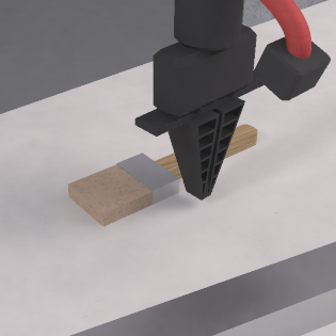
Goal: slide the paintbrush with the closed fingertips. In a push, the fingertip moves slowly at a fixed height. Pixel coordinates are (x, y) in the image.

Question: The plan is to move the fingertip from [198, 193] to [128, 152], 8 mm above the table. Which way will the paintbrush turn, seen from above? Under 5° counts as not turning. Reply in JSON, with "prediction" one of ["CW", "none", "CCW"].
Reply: {"prediction": "none"}
